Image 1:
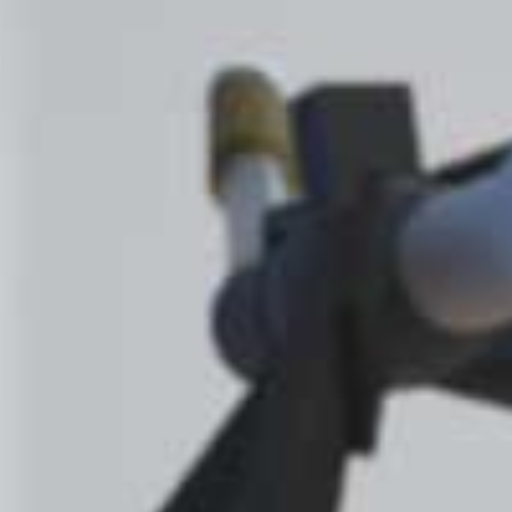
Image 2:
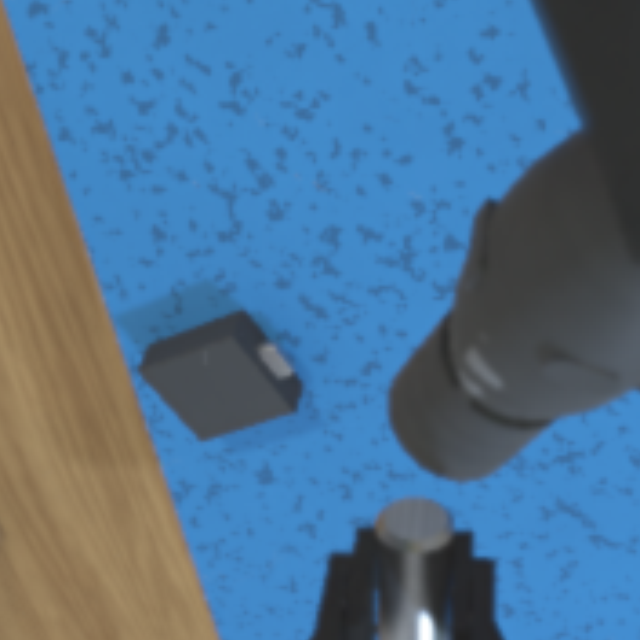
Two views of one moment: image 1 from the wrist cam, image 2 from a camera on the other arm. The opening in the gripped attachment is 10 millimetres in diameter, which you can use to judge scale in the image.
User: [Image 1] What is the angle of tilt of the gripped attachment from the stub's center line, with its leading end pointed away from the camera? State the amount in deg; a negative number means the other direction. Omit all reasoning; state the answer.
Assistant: 25

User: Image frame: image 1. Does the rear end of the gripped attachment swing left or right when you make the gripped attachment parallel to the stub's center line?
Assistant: left

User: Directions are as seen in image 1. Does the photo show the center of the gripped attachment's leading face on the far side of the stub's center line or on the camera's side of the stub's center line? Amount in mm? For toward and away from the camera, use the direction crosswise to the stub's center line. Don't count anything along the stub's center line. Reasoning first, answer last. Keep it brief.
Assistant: Image 1: leading end at (271, 325), stub at (265, 314)
Image 2: leading end at (451, 417), stub at (415, 518)
Let g be the gap along the axis, d the offset away from image 1's camera, and s the offset to the right in image 1
s ≈ 0.6 mm
In image 1 it looks 1.2 mm out along the axis: 0.32 g + 0.95 d = 1.2
In image 2 it looks 10.6 mm out along the axis: 0.72 g + 0.02 d - 0.69 s = 10.6
Solving: g = 15.4 mm, d = -3.9 mm
Answer: camera's side, 3.9 mm
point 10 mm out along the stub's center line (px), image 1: (268, 342)
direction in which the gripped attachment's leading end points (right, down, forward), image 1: [-0.53, 0.10, 0.84]
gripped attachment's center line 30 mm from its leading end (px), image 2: (595, 272)
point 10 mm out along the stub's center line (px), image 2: (415, 451)
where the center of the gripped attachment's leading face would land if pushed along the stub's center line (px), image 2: (448, 522)
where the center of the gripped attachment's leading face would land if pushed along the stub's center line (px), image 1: (267, 284)

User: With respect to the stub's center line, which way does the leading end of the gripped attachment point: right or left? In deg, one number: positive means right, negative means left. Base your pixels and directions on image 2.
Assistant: -22
